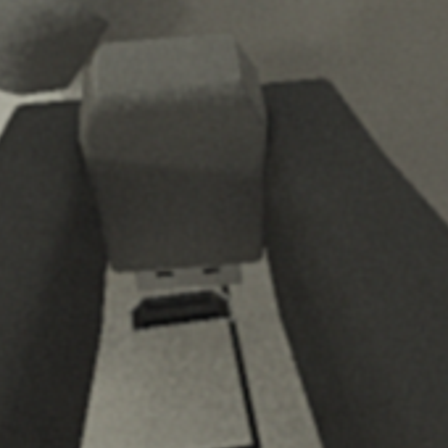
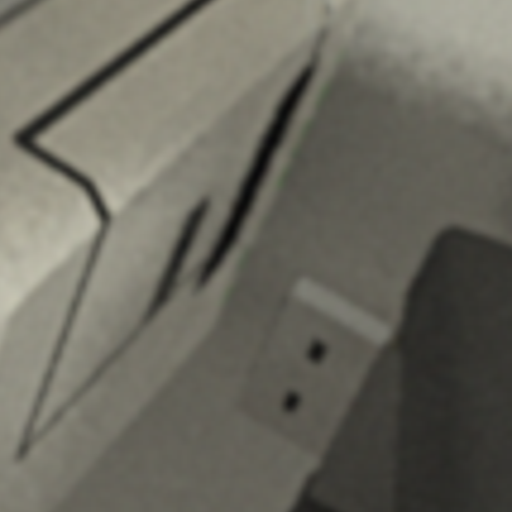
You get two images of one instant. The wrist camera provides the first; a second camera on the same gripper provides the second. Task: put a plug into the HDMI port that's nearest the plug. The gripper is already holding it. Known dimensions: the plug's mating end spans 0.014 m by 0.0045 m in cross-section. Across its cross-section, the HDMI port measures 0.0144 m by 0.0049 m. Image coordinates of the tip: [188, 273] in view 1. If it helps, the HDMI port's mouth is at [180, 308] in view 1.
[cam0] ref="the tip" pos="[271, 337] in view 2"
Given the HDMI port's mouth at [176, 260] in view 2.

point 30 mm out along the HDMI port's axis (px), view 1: [176, 184]
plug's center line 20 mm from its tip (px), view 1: [179, 186]
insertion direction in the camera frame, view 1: [0.03, 0.72, 0.69]
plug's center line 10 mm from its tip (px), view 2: [372, 398]
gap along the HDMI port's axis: 10 mm
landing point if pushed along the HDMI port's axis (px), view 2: [169, 272]
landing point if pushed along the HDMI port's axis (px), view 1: [189, 310]

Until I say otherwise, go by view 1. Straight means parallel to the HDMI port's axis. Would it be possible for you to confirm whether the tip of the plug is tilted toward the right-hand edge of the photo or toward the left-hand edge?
It is tilted toward the right-hand edge.

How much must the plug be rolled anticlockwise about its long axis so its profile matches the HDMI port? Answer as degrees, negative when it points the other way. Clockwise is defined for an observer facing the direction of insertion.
5

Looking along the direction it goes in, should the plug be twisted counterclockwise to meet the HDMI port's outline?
Yes.

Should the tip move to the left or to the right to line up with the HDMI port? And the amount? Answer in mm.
1 mm left

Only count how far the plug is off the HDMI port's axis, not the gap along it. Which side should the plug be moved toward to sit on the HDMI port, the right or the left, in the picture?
left
